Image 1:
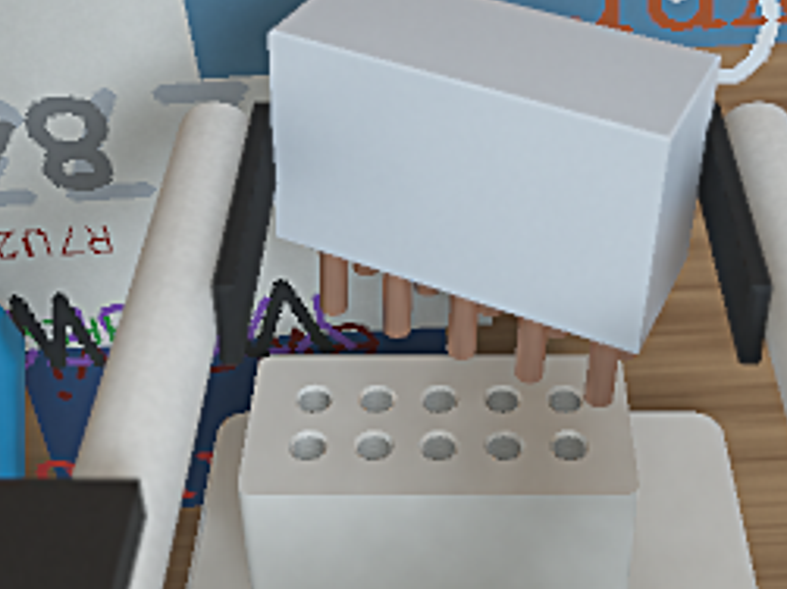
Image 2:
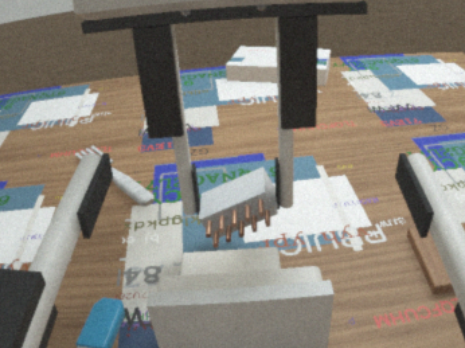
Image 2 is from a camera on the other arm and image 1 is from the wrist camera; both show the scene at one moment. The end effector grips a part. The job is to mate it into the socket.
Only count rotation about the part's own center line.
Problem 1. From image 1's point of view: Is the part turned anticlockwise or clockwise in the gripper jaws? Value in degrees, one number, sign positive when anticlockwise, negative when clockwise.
-24

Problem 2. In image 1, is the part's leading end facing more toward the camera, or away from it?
Away

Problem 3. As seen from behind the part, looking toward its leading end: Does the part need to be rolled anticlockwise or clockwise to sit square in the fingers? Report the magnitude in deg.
24° anticlockwise
